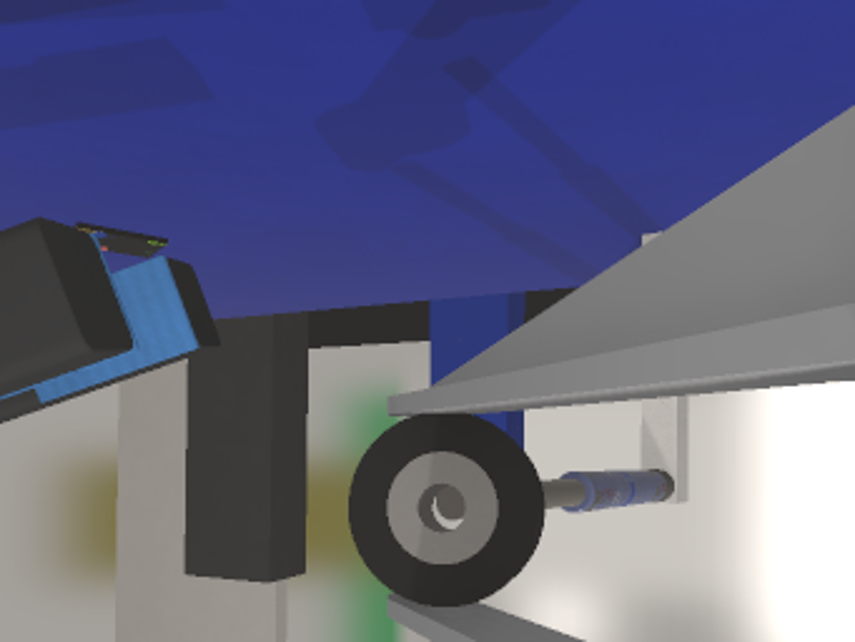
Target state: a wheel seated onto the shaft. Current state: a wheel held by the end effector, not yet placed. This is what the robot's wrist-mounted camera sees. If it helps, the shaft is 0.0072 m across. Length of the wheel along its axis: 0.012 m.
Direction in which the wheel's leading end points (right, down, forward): [0.25, 0.07, 0.97]
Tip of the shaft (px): (451,501)
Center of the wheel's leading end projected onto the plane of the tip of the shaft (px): (485,504)

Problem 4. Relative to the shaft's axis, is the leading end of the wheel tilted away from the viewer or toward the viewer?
Away

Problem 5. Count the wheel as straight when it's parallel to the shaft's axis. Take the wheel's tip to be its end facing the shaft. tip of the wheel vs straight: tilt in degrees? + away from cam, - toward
+21°

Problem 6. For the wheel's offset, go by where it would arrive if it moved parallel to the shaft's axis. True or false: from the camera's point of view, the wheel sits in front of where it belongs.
True

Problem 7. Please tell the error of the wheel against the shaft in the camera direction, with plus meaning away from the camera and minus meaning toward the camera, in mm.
-7 mm
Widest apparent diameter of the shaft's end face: 37 px
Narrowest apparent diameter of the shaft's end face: 31 px
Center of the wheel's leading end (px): (454,507)

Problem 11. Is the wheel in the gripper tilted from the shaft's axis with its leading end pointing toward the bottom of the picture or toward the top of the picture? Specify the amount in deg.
Down, 1°
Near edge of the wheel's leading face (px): (545,500)
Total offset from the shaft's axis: 7 mm
